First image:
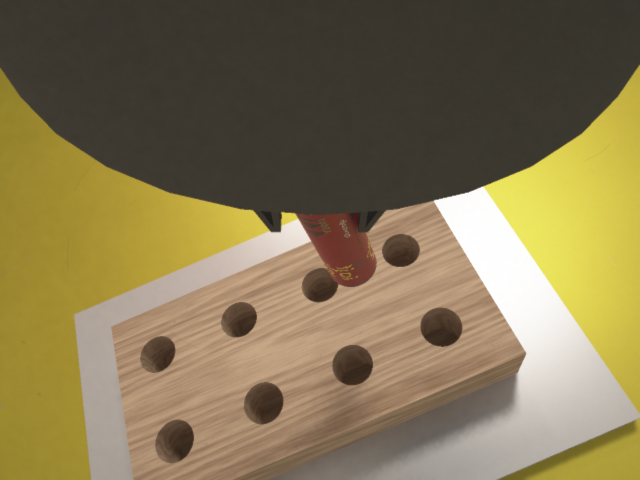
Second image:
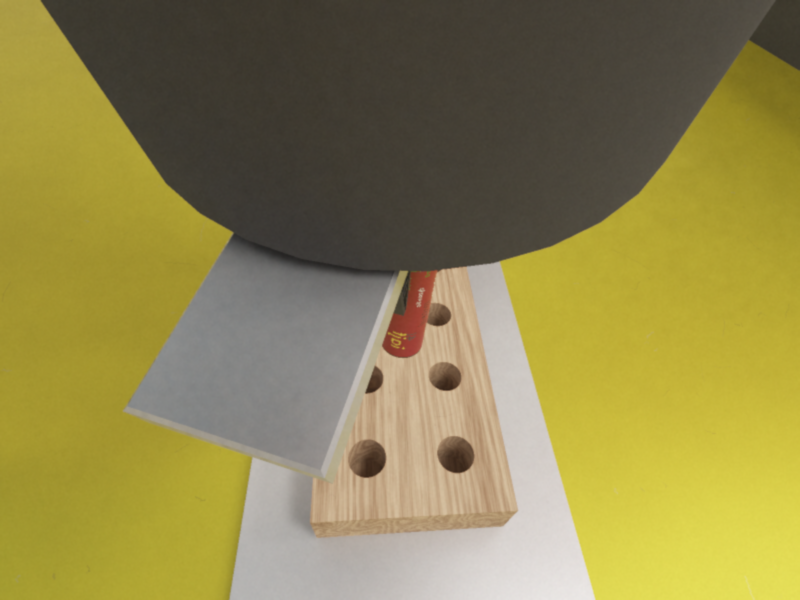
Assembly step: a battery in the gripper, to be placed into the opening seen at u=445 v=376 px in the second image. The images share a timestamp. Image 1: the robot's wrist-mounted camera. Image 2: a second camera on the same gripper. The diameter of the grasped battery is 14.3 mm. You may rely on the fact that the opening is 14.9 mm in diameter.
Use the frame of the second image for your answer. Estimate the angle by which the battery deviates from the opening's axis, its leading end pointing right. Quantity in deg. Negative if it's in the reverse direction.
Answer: -2
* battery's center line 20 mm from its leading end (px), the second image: (407, 301)
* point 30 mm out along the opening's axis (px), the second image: (454, 337)
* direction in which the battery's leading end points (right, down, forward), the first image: [0.27, 0.49, 0.83]
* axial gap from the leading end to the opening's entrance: 47.2 mm
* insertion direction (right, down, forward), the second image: [-0.06, 0.65, 0.76]
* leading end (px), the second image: (401, 341)
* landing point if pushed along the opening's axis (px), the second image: (395, 404)
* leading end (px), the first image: (353, 265)
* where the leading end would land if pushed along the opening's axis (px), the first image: (371, 321)
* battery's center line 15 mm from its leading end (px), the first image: (341, 240)

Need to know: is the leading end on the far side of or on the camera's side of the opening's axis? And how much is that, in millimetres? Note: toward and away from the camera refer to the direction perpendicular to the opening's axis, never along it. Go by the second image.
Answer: 17.9 mm to the camera's side

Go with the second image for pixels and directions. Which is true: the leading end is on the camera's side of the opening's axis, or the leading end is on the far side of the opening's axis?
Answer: camera's side
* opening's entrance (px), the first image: (319, 284)

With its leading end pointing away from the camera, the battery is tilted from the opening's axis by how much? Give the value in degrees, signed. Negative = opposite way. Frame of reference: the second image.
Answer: -4
